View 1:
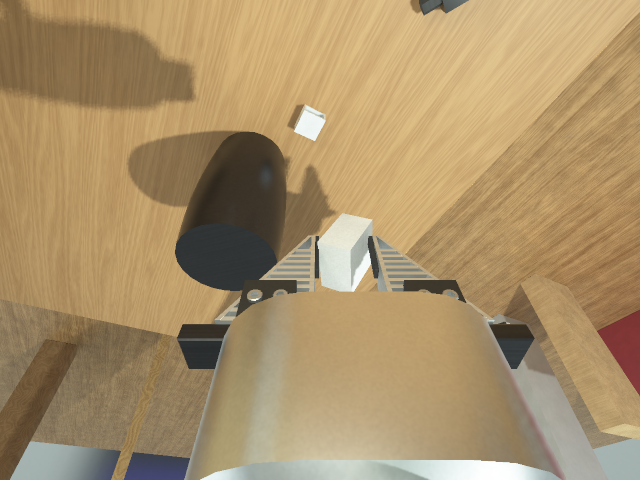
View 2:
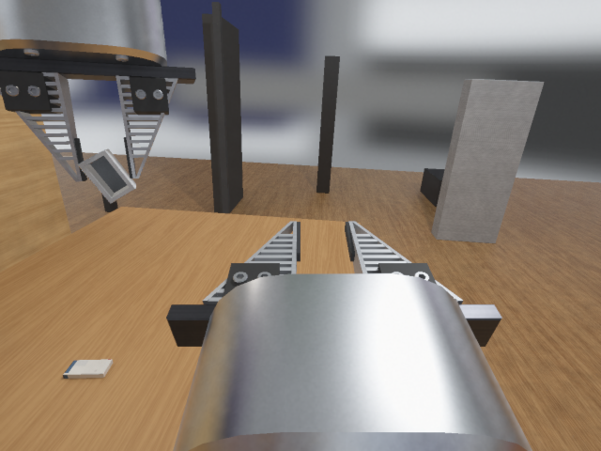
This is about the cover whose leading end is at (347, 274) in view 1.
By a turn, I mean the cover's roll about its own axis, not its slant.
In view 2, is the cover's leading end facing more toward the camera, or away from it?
Toward

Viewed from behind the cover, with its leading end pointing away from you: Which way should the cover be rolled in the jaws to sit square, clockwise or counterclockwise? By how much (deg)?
28° counterclockwise
